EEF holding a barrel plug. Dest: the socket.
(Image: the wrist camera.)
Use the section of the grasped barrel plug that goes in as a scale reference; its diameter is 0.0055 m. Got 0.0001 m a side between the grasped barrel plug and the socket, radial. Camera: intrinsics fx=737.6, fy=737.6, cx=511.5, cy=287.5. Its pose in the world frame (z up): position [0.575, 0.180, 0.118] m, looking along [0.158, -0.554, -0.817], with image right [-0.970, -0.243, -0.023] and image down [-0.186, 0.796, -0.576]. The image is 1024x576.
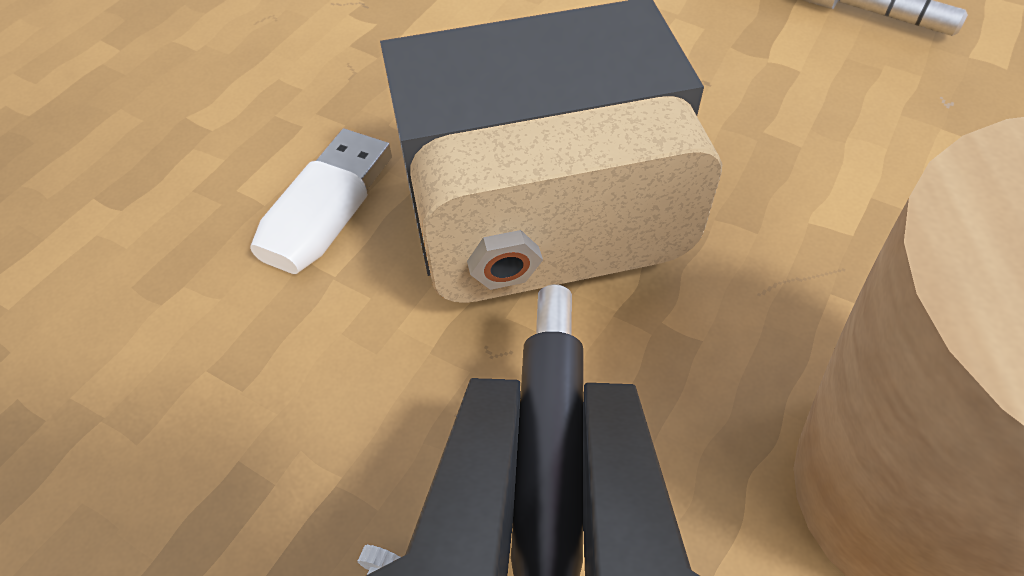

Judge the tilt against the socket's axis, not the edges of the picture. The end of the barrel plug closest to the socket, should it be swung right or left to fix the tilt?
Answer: It should be swung left.
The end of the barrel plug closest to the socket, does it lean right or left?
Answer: It leans right.
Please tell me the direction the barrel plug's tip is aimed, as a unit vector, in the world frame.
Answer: [0.19, -0.98, -0.05]
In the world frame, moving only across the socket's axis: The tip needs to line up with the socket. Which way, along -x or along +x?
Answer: +x
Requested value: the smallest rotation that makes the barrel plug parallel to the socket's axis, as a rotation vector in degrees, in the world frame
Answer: [-2, -1, 17]
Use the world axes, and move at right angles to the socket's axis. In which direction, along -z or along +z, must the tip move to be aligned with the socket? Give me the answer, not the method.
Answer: -z
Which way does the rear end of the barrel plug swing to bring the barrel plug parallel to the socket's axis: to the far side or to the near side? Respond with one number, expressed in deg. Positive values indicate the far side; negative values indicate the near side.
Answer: 6
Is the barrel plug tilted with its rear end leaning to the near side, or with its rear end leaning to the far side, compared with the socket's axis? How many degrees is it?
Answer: 6° to the near side
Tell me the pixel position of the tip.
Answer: (555, 291)
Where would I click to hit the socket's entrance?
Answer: (507, 267)
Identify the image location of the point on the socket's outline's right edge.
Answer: (523, 262)
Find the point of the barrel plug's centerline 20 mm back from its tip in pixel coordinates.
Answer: (551, 399)
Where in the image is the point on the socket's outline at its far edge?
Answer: (510, 276)
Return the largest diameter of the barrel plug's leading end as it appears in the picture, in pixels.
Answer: 23
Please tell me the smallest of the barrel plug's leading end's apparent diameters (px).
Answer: 14
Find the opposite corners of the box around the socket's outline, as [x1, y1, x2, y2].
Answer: [490, 256, 523, 277]
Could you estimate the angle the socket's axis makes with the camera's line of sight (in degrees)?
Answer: 54
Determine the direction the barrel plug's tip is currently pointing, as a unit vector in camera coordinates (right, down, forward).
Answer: [0.06, -0.79, 0.61]
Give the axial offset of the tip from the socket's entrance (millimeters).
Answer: 7.2
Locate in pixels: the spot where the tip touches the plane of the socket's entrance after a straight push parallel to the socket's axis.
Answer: (543, 257)
